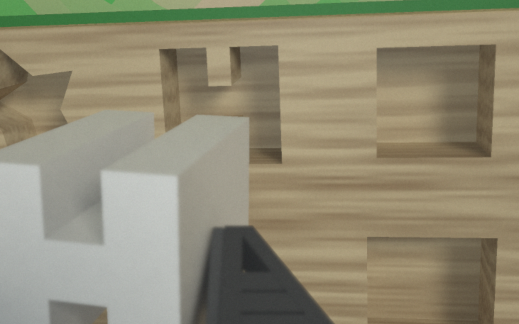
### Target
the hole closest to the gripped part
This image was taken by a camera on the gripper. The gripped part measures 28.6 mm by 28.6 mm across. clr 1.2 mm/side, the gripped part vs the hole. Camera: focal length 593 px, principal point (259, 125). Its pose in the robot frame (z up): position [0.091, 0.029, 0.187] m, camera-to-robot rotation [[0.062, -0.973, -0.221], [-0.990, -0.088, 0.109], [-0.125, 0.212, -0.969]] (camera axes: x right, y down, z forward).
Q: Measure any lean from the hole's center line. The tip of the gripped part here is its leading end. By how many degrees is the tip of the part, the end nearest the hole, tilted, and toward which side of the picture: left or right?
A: 5° to the right

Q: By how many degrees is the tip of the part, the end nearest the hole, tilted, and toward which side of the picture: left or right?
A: 5° to the right

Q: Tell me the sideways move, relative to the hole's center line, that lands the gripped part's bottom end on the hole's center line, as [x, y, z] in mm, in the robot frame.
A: [7.5, 0.0, 0.0]

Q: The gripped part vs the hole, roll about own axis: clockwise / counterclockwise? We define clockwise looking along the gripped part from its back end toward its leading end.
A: Clockwise

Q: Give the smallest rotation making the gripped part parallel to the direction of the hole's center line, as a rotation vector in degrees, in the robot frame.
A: [5, 0, 0]

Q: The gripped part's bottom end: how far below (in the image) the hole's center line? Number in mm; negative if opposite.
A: 7.5

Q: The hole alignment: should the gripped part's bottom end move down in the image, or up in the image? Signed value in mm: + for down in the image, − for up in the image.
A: -7.5

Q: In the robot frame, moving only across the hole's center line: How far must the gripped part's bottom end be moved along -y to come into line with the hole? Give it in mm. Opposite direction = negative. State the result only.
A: 0.0

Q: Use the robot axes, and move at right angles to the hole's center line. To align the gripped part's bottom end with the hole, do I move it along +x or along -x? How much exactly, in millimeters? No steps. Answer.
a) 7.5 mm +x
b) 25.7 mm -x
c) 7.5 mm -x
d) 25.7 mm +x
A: a

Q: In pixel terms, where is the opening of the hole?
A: (221, 106)

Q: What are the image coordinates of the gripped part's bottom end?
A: (176, 186)

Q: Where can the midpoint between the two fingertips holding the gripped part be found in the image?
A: (112, 243)

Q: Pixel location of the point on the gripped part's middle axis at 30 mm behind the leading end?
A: (104, 247)

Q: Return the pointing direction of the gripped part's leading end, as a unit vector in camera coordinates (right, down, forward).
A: [0.21, -0.20, 0.96]

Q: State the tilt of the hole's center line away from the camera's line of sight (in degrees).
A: 15°

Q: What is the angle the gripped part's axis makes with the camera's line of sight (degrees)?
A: 27°

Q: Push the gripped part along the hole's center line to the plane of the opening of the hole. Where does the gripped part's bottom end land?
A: (219, 134)
